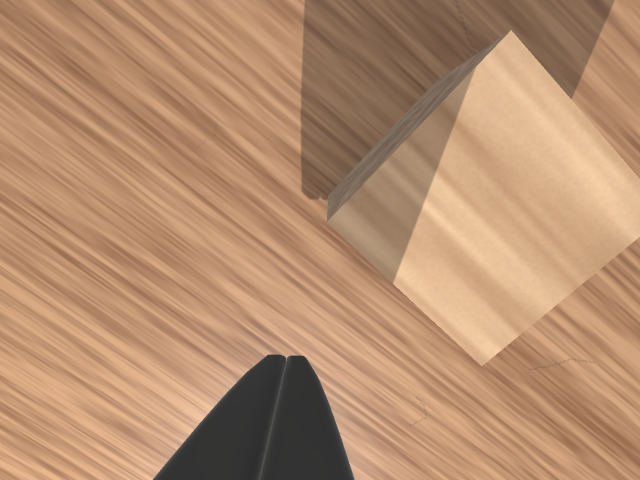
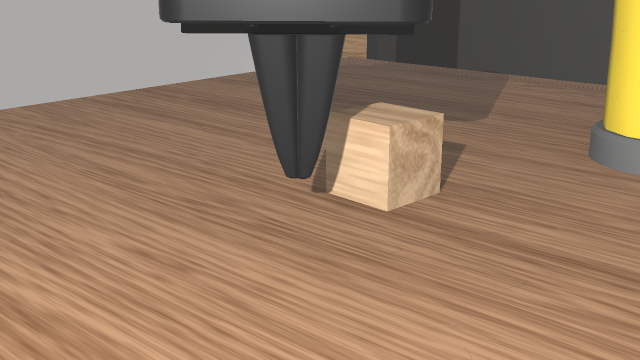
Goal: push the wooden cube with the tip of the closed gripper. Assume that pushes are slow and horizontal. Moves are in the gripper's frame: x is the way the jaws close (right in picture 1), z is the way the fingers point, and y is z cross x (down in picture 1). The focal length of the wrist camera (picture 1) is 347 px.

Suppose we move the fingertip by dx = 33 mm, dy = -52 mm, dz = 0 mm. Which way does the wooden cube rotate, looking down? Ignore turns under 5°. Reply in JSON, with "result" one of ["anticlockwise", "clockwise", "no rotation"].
{"result": "clockwise"}
